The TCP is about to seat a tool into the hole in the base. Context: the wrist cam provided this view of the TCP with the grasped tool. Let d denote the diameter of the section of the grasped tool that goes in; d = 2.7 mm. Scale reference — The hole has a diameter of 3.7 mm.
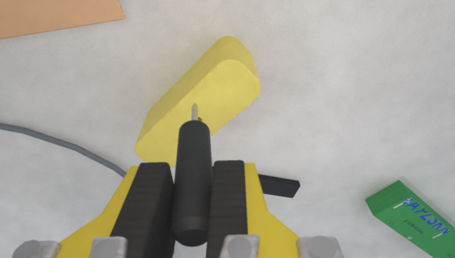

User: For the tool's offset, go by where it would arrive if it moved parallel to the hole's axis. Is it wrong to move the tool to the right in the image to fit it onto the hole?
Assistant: No

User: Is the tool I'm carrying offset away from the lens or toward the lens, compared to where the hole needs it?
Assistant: It's offset toward the lens.

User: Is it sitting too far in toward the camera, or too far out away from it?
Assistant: Too far in toward the camera

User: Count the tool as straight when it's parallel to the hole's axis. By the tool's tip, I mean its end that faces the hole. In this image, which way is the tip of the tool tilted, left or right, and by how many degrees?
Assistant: Left, 3 degrees

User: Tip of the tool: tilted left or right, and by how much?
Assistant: Left by 3°

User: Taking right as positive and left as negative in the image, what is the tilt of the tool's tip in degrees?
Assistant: -3°
